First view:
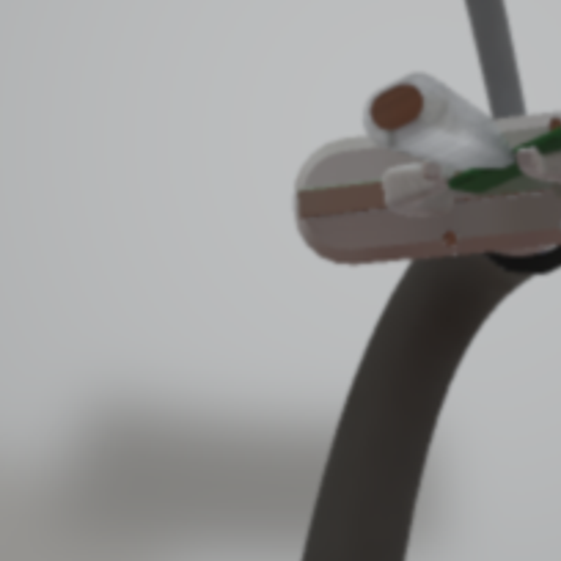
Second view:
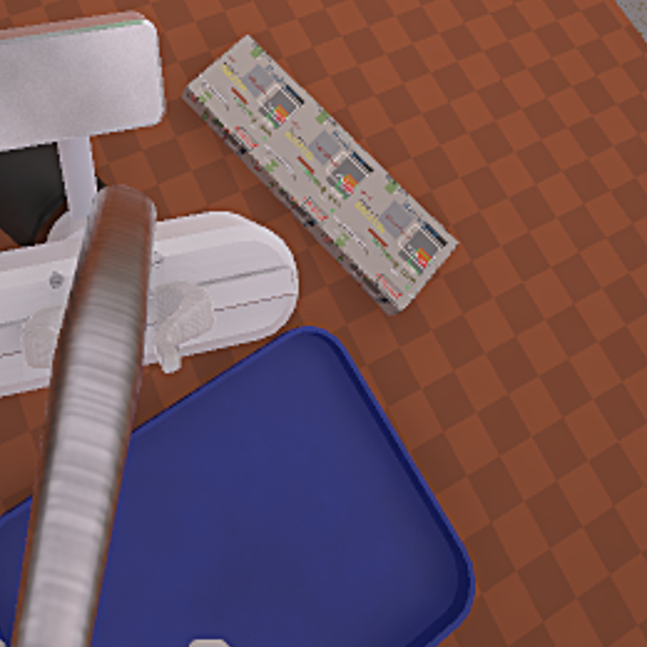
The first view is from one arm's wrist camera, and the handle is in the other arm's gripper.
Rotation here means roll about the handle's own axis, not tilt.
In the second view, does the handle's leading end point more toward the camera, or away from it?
away
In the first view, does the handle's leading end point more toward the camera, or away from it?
toward
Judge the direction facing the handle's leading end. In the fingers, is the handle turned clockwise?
no
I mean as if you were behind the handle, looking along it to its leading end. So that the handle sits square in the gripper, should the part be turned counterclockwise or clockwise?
counterclockwise
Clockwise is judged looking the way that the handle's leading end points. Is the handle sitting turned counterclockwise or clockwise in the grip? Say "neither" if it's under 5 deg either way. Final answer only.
clockwise
